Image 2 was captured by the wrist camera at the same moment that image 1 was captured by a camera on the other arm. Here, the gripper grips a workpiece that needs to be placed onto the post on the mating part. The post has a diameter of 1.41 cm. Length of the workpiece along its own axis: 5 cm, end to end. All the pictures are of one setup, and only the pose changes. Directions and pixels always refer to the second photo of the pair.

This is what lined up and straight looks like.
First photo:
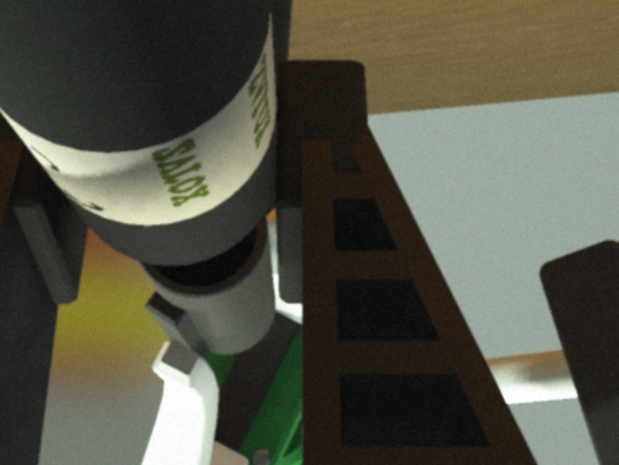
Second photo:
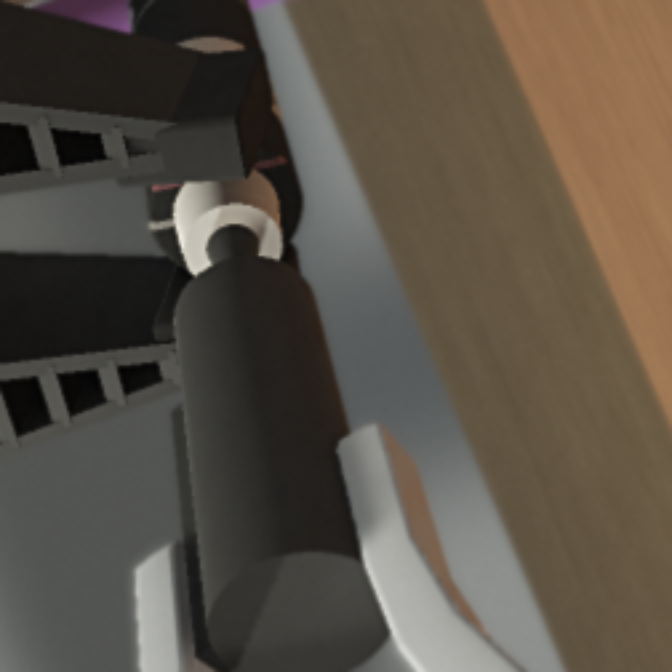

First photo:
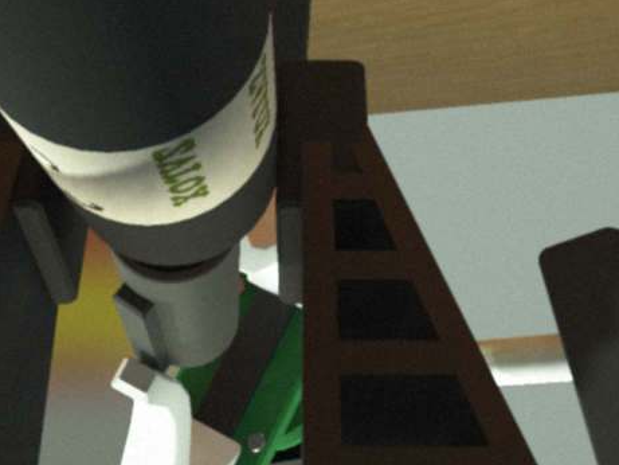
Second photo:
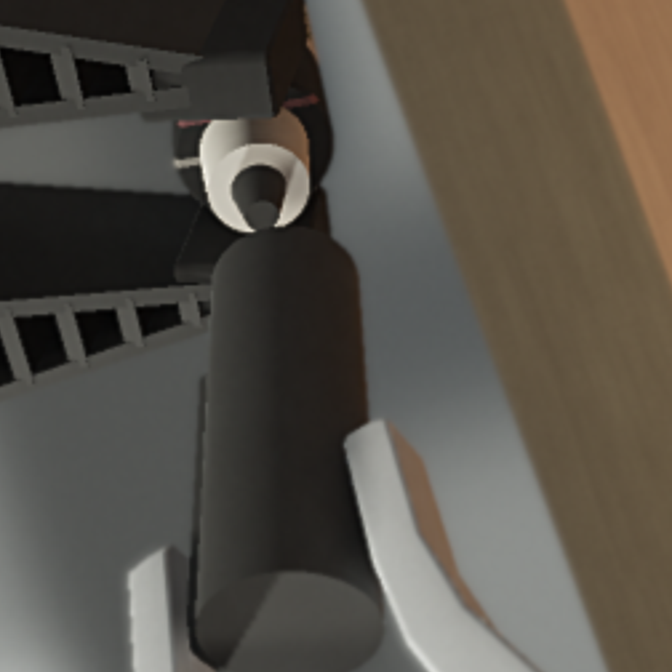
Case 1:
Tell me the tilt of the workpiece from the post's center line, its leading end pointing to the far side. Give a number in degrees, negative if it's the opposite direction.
-4
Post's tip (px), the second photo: [262, 216]
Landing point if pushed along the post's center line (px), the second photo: [279, 238]
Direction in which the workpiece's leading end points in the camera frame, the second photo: [0.06, -0.71, 0.70]

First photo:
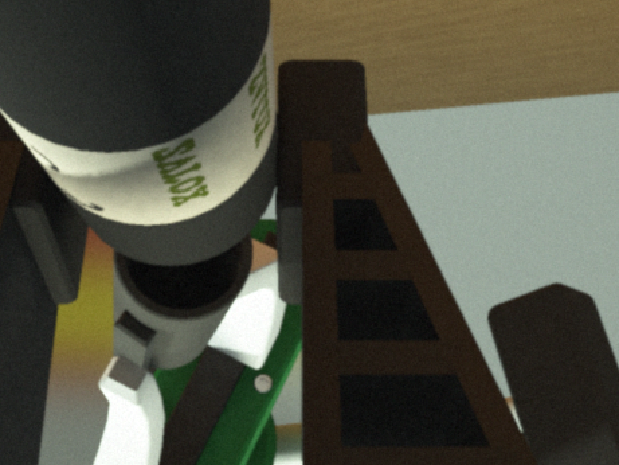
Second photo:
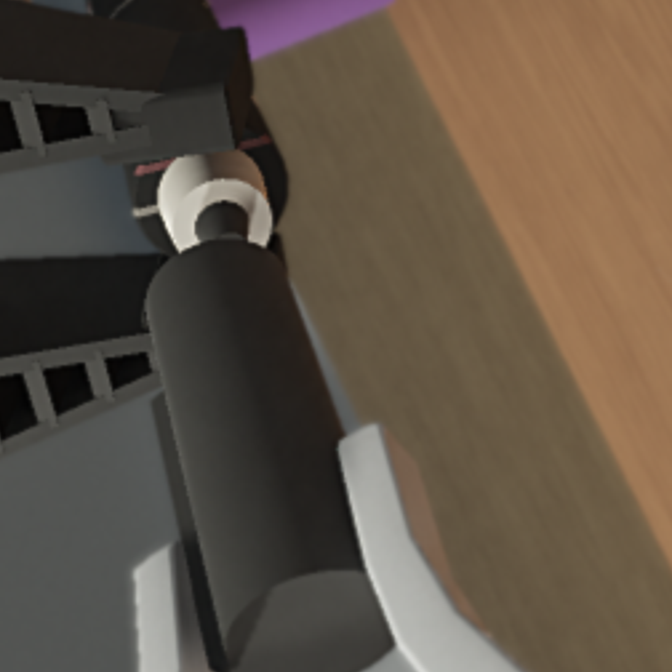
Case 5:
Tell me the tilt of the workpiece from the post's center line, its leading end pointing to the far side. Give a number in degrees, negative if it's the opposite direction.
-10
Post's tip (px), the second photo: [229, 248]
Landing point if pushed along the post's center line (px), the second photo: [207, 266]
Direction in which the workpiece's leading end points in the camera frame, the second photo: [-0.15, -0.69, 0.71]

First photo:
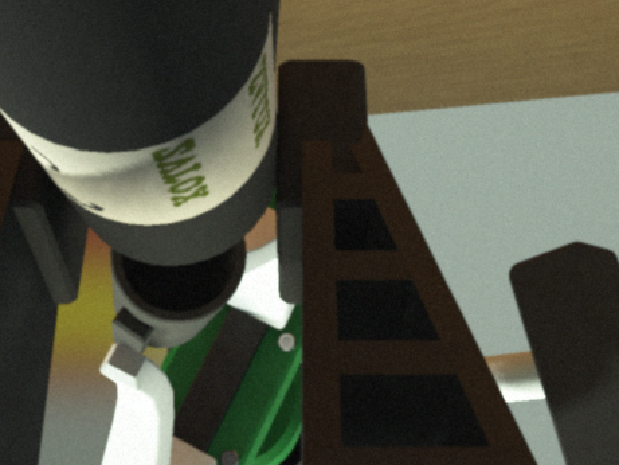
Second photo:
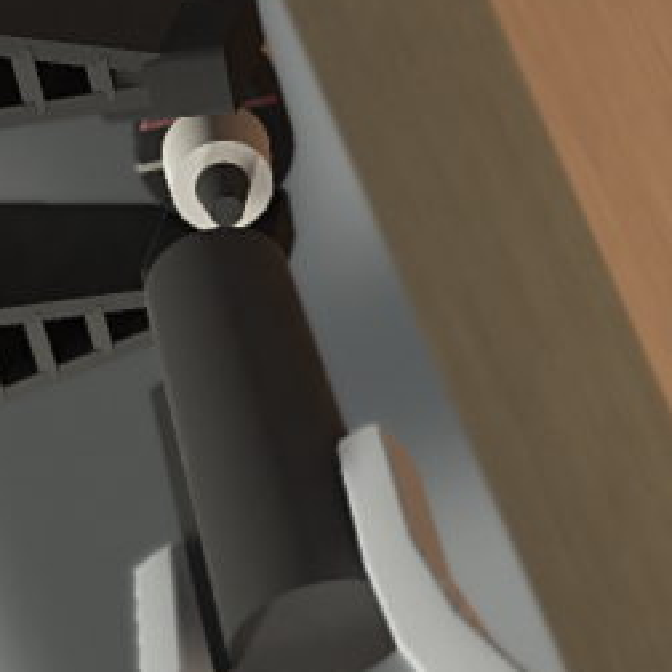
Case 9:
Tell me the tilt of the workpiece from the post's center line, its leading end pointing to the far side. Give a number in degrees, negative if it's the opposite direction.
-10
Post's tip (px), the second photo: [226, 212]
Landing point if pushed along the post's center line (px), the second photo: [208, 234]
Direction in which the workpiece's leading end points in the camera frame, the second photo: [-0.16, -0.73, 0.67]

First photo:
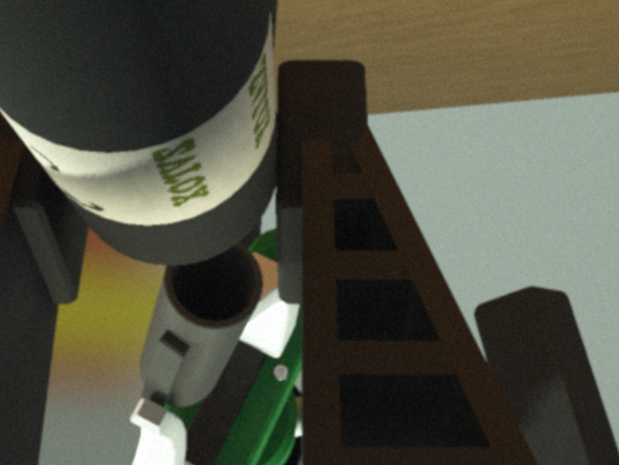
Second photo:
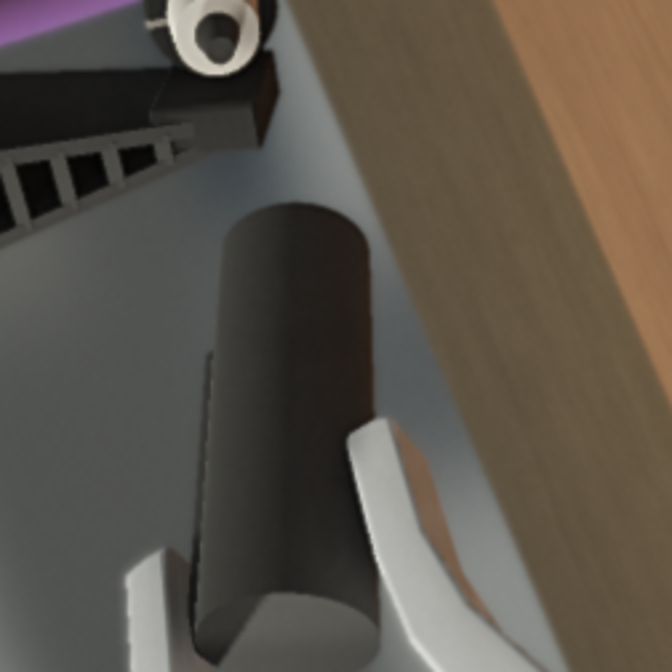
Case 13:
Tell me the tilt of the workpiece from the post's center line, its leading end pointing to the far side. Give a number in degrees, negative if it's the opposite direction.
-12
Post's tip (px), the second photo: [220, 51]
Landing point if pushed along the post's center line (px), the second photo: [246, 59]
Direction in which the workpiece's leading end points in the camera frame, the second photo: [0.07, -0.79, 0.60]

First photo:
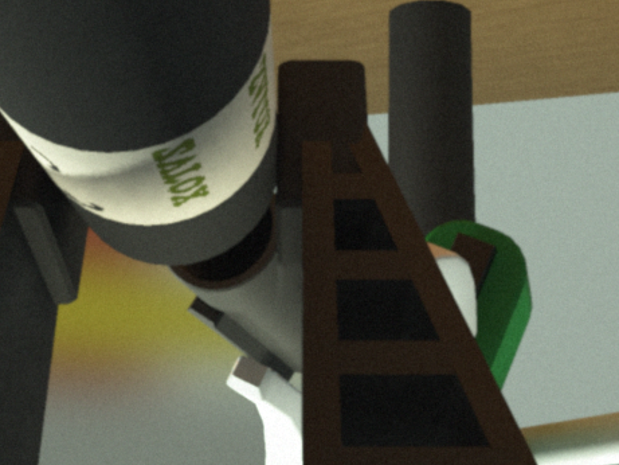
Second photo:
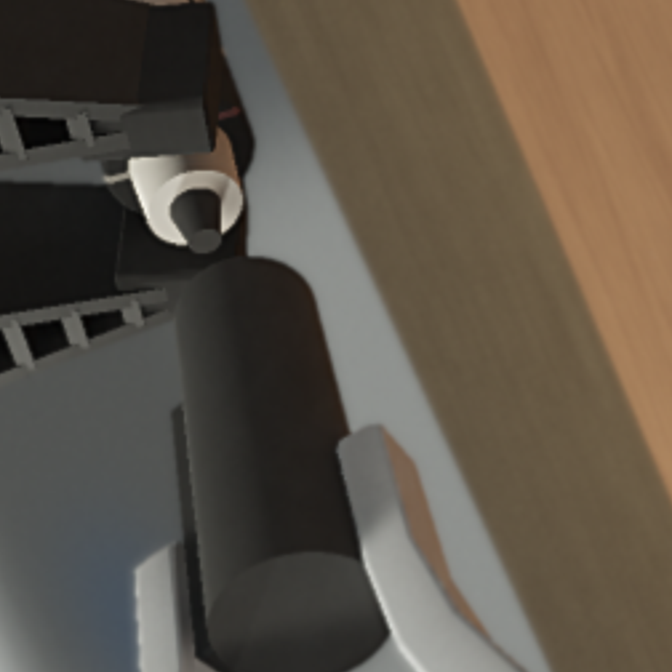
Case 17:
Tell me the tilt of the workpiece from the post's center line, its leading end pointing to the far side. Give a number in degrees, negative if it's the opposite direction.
15
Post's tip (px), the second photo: [205, 241]
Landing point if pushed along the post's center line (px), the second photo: [216, 226]
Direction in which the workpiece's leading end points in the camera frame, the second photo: [-0.05, -0.62, 0.78]
